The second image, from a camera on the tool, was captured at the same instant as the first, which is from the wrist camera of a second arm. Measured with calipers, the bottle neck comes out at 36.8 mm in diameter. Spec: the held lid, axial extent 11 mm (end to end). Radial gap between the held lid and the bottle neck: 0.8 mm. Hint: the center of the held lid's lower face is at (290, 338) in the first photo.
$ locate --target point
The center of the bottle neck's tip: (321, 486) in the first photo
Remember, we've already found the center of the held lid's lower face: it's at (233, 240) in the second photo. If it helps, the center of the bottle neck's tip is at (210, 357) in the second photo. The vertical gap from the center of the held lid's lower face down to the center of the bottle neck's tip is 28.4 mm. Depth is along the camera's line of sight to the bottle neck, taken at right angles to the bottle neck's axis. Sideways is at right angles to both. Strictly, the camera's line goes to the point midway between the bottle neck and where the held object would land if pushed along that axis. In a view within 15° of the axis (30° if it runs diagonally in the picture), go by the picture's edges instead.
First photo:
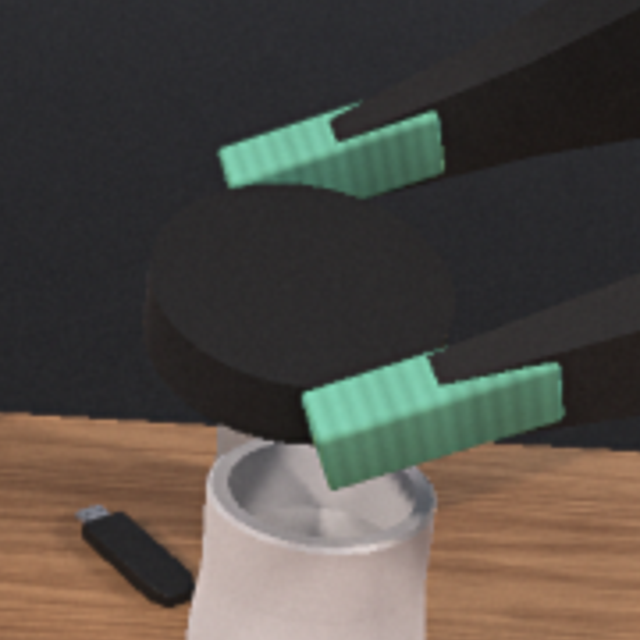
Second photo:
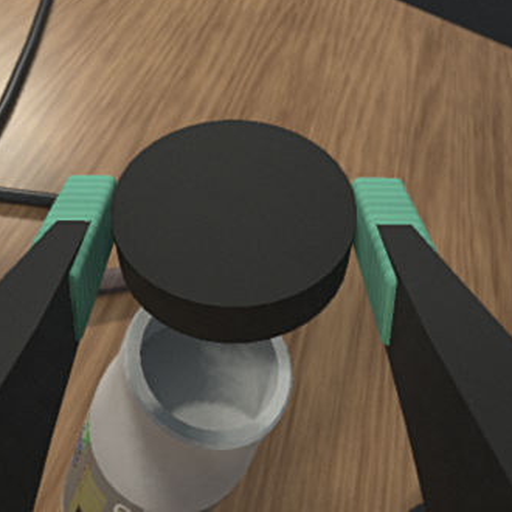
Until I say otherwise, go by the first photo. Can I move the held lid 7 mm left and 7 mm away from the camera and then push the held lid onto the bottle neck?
Not yet. That move goes the wrong way. Swing the held lid's rear end 5 degrees left and 16 degrees away from the camera, pivoting on its bottom. Shift the held lid 7 mm right and 7 mm away from the camera. Then guide it straight on.
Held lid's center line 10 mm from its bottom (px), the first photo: (301, 286)
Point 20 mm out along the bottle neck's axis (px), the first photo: (334, 373)
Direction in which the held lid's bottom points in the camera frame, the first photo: [-0.09, 0.63, 0.77]
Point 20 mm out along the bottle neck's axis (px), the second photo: (239, 307)
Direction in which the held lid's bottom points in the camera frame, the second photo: [0.01, 0.73, 0.68]
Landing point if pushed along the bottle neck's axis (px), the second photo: (194, 317)
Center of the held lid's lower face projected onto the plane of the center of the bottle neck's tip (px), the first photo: (275, 503)
